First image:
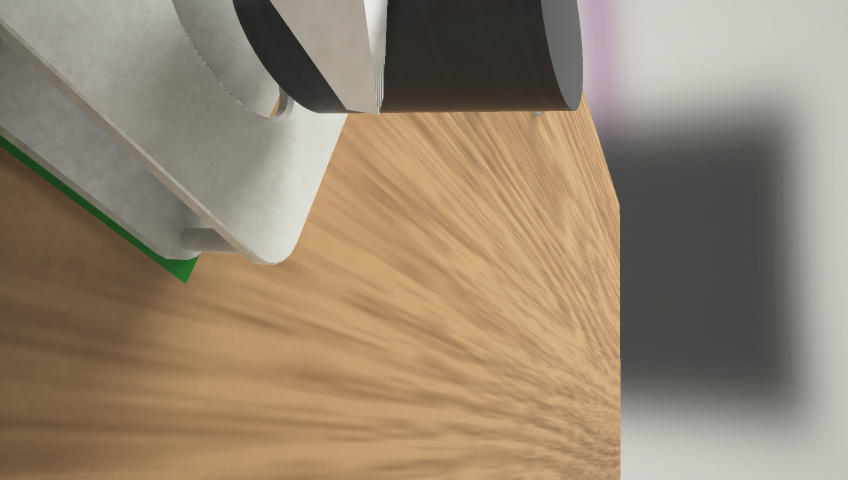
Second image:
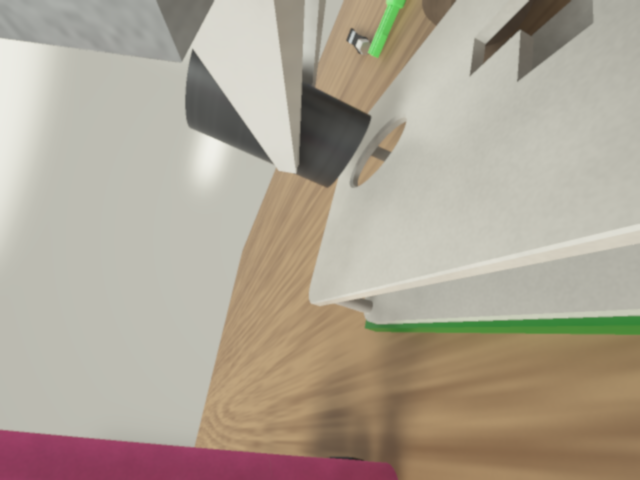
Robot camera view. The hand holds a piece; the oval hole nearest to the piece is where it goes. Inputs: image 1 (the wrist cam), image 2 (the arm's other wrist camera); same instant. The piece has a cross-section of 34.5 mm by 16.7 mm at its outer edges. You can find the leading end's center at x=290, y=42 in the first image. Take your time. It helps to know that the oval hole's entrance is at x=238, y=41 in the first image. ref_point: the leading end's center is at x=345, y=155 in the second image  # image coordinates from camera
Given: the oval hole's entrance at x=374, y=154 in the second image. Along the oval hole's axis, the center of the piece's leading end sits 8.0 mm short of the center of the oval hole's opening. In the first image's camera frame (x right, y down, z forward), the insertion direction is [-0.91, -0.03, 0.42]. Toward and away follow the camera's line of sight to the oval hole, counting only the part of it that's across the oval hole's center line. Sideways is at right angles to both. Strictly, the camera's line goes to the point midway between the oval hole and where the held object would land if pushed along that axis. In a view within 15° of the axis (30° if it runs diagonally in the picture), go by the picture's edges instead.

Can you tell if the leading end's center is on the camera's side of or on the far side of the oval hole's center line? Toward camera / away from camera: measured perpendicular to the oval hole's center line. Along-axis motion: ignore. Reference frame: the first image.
Far side

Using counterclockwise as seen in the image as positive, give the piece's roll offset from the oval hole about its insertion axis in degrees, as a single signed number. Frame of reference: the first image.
5

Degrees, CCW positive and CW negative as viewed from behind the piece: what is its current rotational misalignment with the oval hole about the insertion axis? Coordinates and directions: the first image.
5°

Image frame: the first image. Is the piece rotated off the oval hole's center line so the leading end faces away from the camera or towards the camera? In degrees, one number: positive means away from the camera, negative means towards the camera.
+1

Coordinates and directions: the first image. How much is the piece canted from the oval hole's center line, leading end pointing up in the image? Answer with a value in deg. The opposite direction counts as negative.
+2

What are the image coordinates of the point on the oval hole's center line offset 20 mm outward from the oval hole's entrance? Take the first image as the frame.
x=335, y=28

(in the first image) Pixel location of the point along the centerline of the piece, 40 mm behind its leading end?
x=509, y=27

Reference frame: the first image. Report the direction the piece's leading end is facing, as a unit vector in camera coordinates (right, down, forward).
[-0.90, -0.08, 0.42]

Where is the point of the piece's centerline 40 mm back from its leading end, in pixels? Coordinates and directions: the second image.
x=224, y=98

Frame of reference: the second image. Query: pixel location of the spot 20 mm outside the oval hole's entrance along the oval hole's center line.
x=316, y=128

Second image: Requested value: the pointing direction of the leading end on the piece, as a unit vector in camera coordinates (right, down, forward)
[0.91, 0.36, 0.21]

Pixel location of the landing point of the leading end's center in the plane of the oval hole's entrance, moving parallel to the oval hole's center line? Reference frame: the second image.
x=367, y=164

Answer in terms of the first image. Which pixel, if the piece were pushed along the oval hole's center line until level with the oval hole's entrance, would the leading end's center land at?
x=254, y=46

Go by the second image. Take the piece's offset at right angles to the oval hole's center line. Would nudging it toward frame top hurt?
No

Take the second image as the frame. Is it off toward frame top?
No
